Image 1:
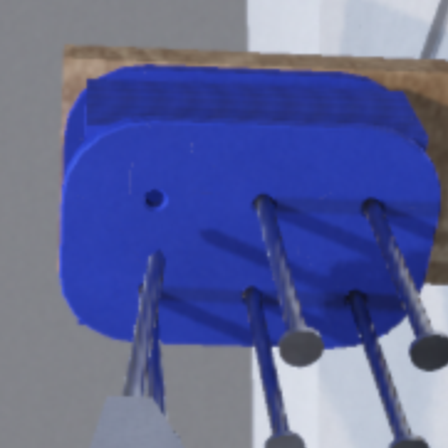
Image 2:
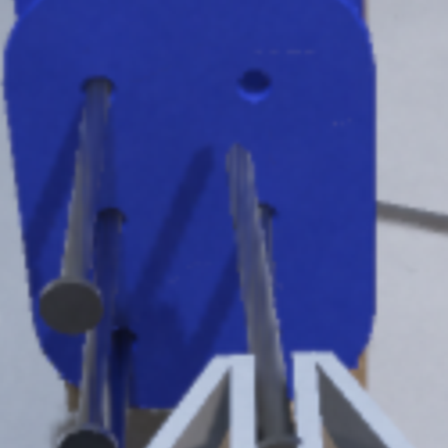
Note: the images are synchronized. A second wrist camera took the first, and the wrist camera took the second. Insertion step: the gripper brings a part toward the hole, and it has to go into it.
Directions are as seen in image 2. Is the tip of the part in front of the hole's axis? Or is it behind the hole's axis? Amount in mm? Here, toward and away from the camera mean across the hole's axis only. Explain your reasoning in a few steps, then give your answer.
Image 2: leading end at (235, 143), hole at (254, 85)
Image 1: leading end at (159, 249), hole at (155, 200)
Let g be the gap along the axis, d the offset away from image 2's camera, and s the offset to the right in image 2
s ≈ -2.1 mm
In image 2 it looks 6.0 mm out along the axis: 0.49 g + 0.87 d + 0.01 s = 6.0
In image 1 it looks -0.1 mm across the axis (right is positive): 0.99 d + 0.17 s = -0.1
Solving: g = 11.8 mm, d = 0.3 mm
So: Behind, 0.3 mm
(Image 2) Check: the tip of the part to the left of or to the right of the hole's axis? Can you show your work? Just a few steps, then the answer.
Leading end at (235, 143), hole at (254, 85)
Gap along the axis ≈ 11.9 mm
Pushed straight in, it lands at (235, 87)
Its miss has a component of 19.4 px to the left
Scale that way ≈ 9.1 px/mm
Offset = 19.4 / 9.1 = 2.1 mm
So: Left
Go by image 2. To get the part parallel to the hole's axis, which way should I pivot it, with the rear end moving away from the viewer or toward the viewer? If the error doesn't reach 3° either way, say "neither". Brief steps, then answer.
If it were straight, the part would be seen about 31° from end-on
It's seen about 24° from end-on
Its rear end leans 31 - 24 = 7° toward the viewer, so its leading end points away from the viewer
So: Away
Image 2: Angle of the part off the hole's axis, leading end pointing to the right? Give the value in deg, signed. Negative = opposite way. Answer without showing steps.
-3
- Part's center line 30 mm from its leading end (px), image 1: (140, 352)
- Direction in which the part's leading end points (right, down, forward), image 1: [0.11, -0.47, 0.87]
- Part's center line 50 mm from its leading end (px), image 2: (271, 394)
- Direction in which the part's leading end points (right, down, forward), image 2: [-0.06, -0.42, 0.91]
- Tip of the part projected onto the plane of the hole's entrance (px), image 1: (155, 212)
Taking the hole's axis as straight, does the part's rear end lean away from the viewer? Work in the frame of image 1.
No
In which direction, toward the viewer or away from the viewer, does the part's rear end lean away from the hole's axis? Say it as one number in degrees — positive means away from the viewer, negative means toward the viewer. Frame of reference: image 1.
-4
